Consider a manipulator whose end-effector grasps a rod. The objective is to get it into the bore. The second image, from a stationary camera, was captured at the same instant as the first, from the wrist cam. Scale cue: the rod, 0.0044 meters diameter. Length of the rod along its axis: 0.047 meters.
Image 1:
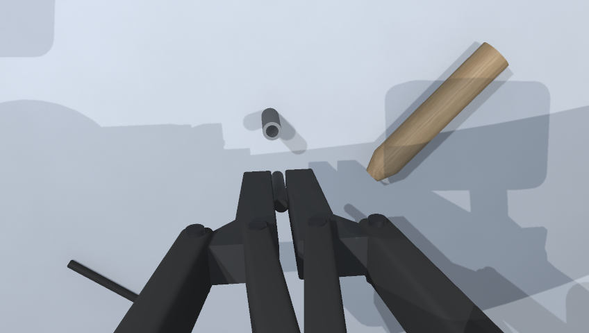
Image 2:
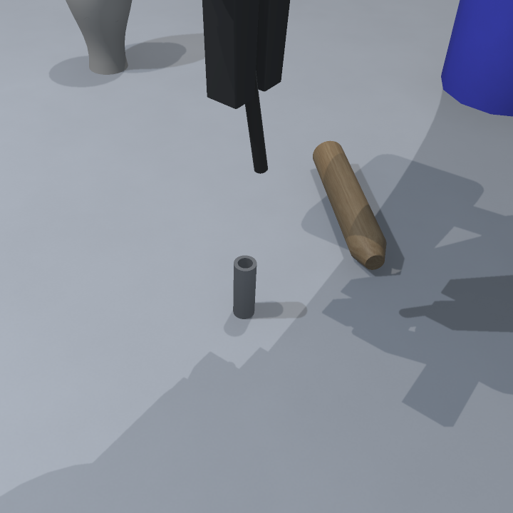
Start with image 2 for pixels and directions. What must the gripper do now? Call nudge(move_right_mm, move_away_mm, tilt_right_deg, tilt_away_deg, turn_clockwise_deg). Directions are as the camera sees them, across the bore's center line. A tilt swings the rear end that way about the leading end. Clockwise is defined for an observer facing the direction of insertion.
nudge(-4.2, 2.9, 9, -5, 0)

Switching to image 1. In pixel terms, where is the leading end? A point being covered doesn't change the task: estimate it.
(277, 176)

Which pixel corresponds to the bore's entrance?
(272, 131)

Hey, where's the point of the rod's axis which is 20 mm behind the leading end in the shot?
(278, 187)

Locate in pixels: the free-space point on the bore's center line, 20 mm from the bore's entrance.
(274, 144)

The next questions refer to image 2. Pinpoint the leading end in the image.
(261, 170)

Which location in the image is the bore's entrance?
(245, 263)

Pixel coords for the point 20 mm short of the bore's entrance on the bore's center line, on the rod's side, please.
(246, 221)

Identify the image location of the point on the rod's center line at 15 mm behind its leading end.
(255, 127)

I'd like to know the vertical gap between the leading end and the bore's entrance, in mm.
43.1

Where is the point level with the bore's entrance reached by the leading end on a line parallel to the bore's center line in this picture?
(256, 269)

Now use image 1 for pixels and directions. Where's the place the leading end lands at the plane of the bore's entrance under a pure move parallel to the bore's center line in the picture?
(272, 142)

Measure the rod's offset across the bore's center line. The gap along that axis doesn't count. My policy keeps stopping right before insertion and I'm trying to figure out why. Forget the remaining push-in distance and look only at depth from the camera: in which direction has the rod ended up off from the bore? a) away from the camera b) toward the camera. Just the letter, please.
a

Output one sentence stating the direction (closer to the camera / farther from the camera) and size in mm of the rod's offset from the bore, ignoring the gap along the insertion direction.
The rod is 5.1 mm farther from the camera.
